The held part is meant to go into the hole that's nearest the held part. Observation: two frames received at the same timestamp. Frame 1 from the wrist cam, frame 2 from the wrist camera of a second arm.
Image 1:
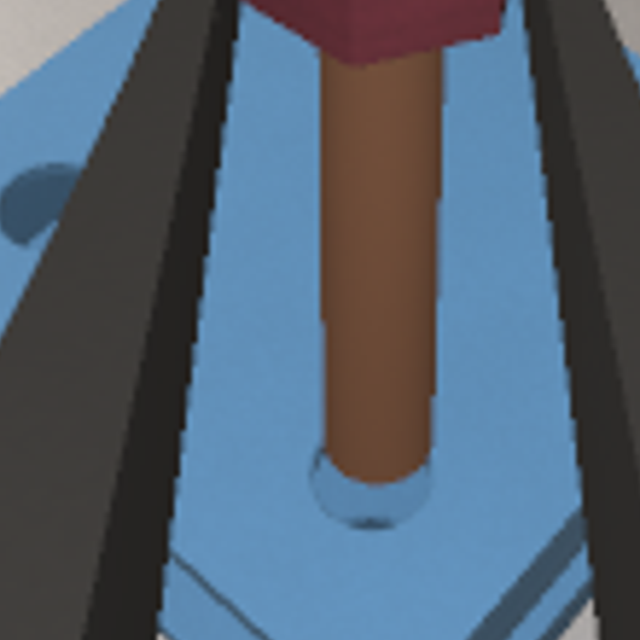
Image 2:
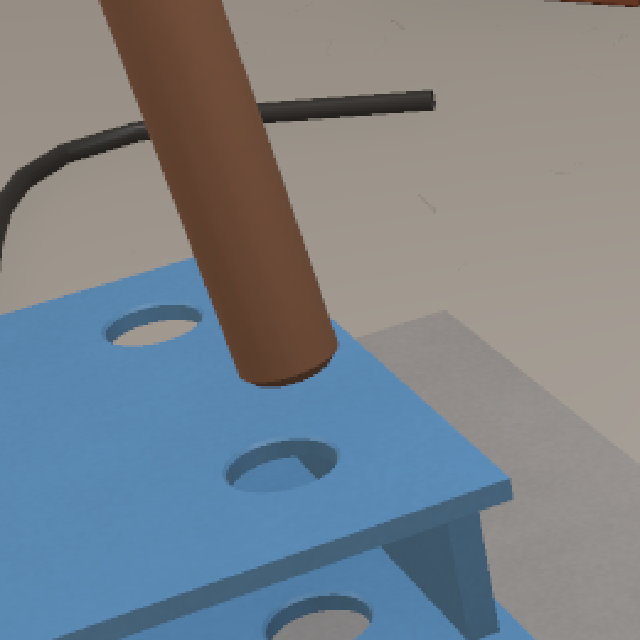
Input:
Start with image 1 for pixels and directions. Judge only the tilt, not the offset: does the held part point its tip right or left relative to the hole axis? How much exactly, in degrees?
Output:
0°
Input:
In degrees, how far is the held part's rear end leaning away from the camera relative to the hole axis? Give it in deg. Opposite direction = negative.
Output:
8
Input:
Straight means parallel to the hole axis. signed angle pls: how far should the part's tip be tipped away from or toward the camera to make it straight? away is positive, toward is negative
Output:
+8°
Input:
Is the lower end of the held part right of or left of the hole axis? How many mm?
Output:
right, 0.5 mm
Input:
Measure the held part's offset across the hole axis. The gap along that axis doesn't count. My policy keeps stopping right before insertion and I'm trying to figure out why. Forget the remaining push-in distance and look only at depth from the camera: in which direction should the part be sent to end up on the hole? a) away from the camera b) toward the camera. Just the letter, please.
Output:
a
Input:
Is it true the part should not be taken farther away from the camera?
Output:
No
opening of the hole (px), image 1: (372, 471)
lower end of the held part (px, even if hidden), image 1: (378, 446)
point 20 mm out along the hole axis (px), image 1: (372, 334)
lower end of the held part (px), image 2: (292, 369)
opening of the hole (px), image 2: (281, 463)
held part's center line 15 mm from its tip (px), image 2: (232, 200)
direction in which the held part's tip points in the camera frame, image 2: [0.25, 0.81, 0.53]
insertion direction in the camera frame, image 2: [0.12, 0.80, 0.59]
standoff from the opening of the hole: 8.9 mm
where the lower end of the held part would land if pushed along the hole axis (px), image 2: (313, 463)
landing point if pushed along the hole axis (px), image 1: (377, 504)
